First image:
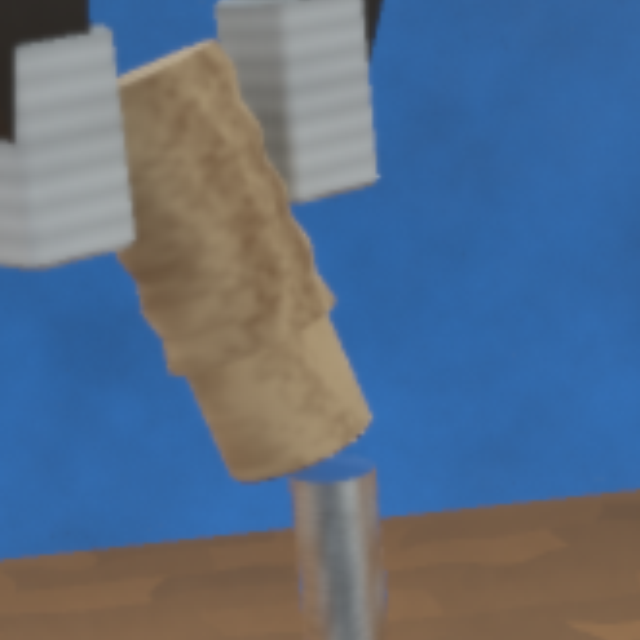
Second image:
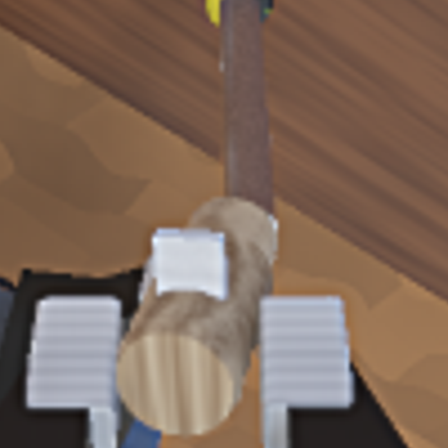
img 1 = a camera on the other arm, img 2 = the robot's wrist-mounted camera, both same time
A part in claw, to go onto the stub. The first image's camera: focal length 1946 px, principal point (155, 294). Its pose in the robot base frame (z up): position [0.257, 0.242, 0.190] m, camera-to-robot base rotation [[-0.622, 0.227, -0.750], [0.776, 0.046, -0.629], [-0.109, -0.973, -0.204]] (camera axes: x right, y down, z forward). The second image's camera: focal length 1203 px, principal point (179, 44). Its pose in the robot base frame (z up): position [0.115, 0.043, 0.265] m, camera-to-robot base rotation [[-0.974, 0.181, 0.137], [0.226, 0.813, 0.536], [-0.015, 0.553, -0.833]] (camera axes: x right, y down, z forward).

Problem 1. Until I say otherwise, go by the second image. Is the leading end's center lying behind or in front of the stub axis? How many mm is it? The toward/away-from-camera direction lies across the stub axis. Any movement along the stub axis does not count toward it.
in front, 0.7 mm
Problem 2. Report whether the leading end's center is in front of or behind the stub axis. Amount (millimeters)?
in front, 0.7 mm
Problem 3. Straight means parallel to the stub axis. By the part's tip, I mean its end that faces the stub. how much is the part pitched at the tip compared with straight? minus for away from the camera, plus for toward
-13°
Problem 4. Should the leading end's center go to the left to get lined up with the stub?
no
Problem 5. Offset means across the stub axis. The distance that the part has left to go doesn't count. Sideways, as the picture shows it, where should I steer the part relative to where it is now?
Further right
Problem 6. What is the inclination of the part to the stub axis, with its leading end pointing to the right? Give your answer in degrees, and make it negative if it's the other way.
12
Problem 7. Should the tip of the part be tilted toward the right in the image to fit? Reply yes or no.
no
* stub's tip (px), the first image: (331, 468)
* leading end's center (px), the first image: (301, 447)
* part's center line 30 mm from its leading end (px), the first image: (151, 108)
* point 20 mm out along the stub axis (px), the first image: (309, 228)
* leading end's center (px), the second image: (232, 237)
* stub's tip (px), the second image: (250, 228)
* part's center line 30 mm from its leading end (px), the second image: (180, 369)
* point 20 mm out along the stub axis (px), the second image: (256, 338)
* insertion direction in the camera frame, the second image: [0.01, -0.55, 0.83]
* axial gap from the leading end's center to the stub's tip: 2.4 mm
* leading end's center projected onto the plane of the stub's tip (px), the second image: (232, 225)
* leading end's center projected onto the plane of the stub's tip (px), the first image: (304, 475)
